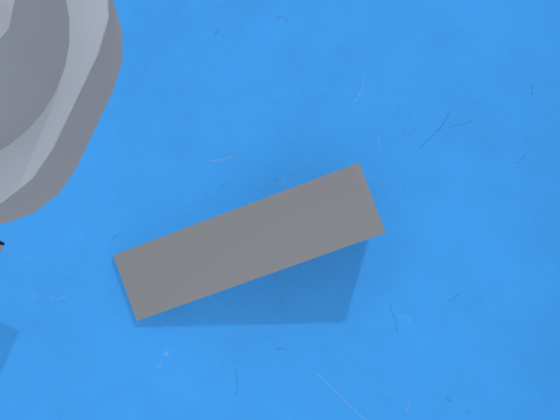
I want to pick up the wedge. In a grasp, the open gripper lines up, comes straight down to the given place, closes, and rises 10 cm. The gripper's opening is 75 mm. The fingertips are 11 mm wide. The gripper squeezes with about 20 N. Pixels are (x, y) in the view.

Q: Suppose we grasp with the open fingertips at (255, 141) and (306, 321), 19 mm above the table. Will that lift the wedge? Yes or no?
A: Yes
